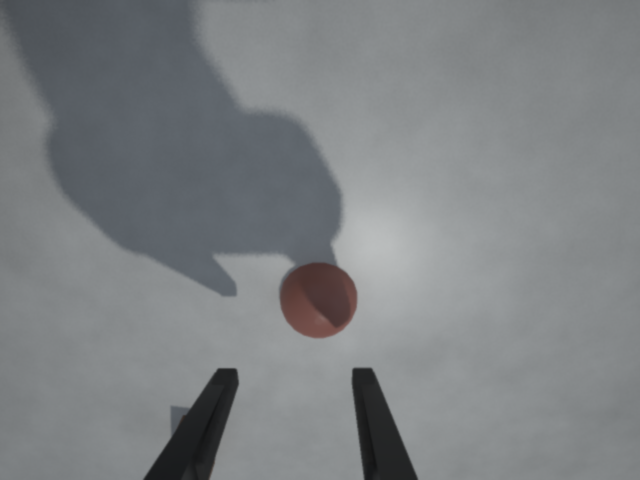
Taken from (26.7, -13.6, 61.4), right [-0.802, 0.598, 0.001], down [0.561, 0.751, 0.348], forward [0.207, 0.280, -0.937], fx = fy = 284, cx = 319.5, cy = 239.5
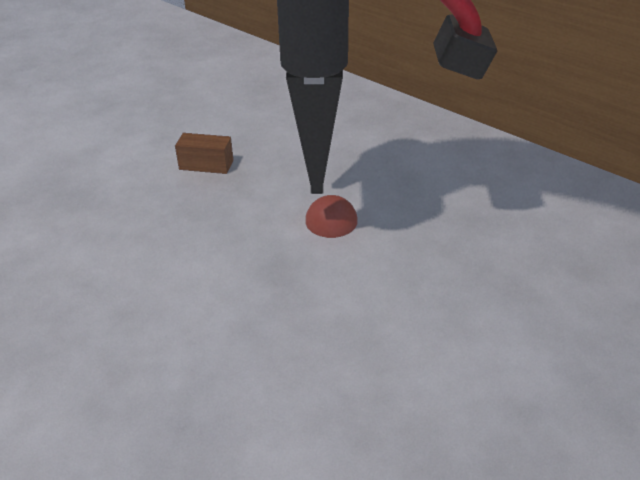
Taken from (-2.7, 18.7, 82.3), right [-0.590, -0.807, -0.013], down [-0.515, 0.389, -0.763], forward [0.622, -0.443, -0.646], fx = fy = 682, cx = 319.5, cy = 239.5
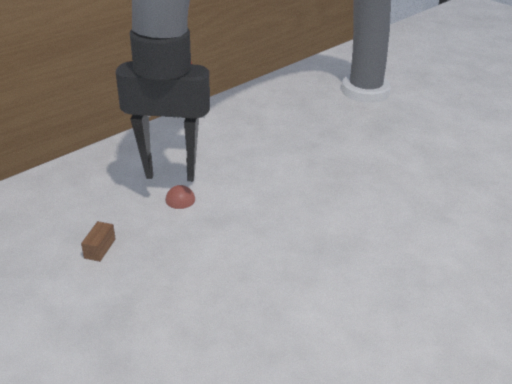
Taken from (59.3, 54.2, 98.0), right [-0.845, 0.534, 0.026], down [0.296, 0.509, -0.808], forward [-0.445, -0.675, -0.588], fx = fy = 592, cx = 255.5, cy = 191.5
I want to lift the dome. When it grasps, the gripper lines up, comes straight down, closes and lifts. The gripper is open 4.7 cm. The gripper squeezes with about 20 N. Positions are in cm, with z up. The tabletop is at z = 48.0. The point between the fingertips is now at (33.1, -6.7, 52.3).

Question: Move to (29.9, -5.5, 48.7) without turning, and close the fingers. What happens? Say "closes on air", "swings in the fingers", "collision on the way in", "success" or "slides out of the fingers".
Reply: collision on the way in

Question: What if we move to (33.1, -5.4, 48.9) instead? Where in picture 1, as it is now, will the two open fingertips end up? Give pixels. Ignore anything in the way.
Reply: (271, 339) and (358, 339)

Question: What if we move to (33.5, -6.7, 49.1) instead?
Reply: (250, 329) and (339, 329)

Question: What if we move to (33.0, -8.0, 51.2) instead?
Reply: (227, 336) and (333, 335)
